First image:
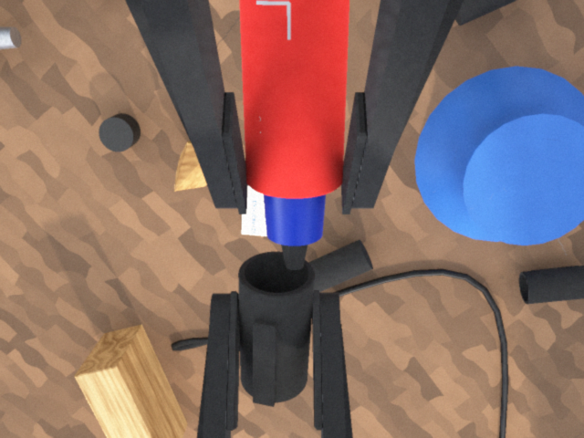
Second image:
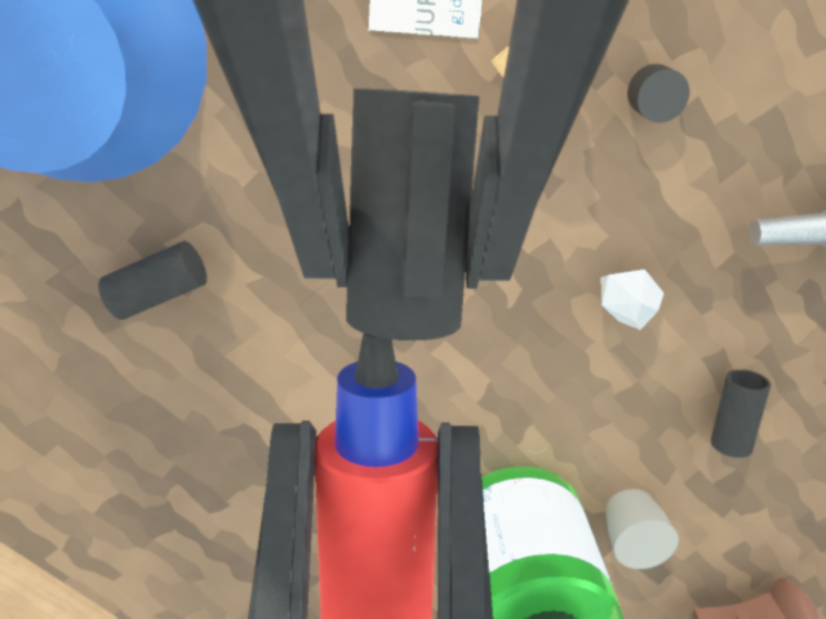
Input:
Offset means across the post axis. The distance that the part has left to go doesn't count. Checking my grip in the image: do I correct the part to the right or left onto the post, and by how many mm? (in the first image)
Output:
Right, 4.3 mm
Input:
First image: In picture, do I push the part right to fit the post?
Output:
Yes
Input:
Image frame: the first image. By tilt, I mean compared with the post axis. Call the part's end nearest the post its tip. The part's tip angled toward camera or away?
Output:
toward
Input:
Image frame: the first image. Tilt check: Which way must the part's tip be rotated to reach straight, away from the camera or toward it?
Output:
The tip must be rotated 7.7° away from the camera.
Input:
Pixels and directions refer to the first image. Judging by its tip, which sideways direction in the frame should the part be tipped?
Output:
Left
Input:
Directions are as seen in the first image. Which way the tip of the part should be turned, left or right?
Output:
It should be turned to the left.
